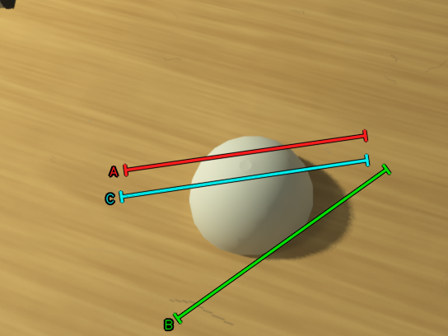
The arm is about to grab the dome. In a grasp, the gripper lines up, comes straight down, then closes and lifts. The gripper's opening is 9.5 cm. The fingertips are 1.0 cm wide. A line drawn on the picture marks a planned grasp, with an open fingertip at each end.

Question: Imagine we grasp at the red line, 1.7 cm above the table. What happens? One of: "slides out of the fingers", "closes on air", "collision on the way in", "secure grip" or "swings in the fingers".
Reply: slides out of the fingers
